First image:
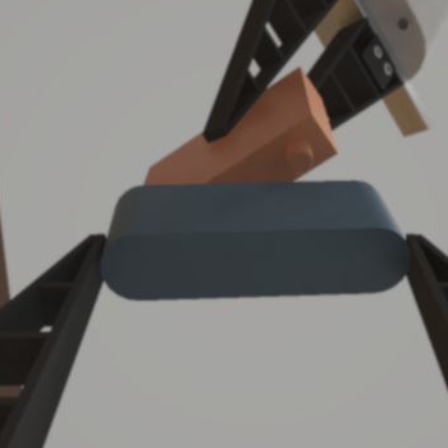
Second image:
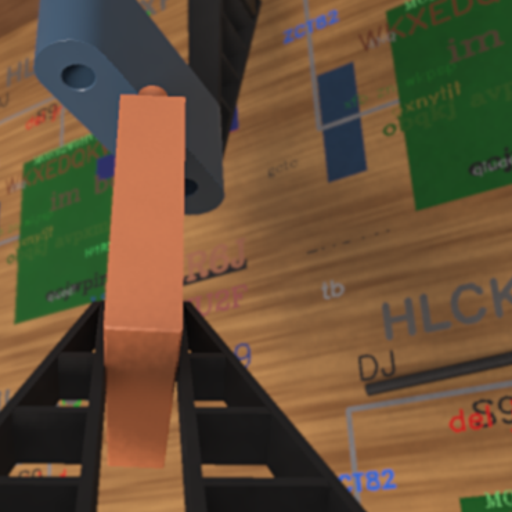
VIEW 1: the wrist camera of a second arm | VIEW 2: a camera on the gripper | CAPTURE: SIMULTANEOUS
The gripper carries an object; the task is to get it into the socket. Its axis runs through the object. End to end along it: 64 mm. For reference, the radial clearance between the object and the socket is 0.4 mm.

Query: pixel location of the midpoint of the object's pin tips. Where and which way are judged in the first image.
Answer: (227, 208)
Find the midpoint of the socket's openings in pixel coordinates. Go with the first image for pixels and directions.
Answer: (253, 213)
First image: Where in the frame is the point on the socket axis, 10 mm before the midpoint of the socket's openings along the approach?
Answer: (251, 198)
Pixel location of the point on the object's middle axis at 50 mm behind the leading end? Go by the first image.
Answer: (232, 146)
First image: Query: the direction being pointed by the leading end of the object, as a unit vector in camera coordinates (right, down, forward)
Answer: [0.00, 0.44, -0.90]
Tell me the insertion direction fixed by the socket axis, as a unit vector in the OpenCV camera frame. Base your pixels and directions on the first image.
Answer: [0.06, 0.43, -0.90]
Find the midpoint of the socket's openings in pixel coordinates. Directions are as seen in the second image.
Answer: (135, 137)
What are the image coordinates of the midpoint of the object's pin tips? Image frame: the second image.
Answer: (149, 167)
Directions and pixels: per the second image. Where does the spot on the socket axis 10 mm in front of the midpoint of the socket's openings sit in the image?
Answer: (135, 171)
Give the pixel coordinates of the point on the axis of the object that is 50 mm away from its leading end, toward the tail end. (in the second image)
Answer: (141, 349)
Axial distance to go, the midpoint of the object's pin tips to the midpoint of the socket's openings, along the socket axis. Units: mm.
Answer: 4 mm
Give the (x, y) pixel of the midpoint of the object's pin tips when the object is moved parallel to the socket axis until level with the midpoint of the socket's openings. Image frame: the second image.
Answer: (149, 153)
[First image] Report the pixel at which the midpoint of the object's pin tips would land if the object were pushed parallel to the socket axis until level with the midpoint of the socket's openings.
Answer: (228, 215)
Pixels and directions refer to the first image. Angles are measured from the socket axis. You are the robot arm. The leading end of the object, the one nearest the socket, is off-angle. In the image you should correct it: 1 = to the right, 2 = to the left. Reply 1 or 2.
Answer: 1
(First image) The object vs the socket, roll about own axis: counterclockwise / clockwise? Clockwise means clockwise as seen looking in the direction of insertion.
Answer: Clockwise
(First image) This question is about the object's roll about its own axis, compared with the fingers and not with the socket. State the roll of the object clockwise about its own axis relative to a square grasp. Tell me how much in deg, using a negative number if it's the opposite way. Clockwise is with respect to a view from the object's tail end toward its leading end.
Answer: 1
